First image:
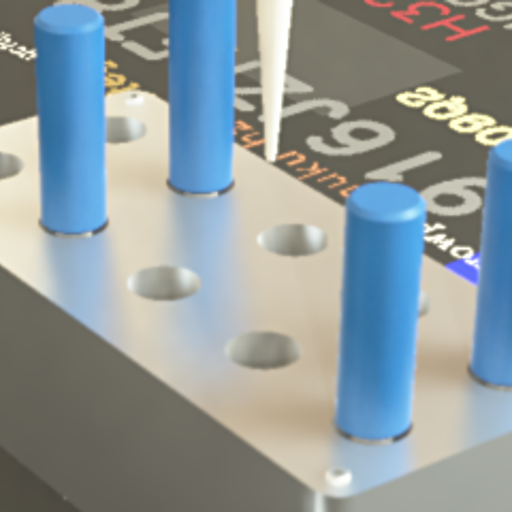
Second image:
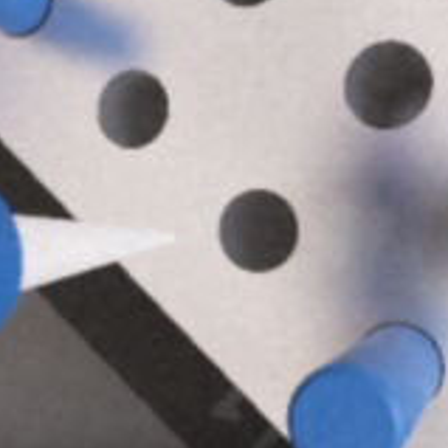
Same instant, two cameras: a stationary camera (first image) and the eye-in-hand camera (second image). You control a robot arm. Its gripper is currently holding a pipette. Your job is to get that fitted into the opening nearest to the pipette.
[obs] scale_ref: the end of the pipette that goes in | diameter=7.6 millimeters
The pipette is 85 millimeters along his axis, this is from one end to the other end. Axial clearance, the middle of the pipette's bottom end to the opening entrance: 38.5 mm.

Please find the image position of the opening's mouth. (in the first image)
(263, 350)
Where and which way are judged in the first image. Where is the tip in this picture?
(270, 159)
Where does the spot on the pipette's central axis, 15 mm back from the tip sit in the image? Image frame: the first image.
(272, 79)
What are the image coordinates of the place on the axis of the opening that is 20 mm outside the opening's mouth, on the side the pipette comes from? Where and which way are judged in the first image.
(266, 252)
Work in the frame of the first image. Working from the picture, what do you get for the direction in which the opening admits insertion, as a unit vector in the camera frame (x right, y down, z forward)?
[-0.01, 0.81, 0.59]
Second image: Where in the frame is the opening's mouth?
(257, 230)
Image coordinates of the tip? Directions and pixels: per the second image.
(169, 236)
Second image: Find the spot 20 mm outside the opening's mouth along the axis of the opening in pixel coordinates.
(217, 230)
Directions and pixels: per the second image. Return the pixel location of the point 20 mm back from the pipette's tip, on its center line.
(93, 244)
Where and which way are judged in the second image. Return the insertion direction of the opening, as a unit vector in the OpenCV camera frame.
[0.35, 0.00, 0.94]
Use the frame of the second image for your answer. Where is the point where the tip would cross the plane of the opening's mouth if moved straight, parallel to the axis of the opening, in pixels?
(260, 235)
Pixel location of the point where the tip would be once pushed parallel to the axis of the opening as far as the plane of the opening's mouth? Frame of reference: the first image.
(265, 352)
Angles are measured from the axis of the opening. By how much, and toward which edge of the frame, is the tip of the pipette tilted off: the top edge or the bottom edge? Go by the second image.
2° toward the top edge
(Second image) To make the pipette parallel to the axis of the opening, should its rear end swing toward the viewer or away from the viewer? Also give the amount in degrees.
0°
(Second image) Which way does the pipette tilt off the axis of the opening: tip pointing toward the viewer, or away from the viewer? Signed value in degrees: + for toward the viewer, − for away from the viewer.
0
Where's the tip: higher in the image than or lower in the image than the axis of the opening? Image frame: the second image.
lower
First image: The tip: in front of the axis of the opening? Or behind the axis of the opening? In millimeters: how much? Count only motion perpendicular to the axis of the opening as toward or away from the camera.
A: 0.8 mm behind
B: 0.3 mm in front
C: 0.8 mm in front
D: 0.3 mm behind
C
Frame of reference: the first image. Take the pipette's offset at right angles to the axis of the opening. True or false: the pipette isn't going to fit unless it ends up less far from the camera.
False
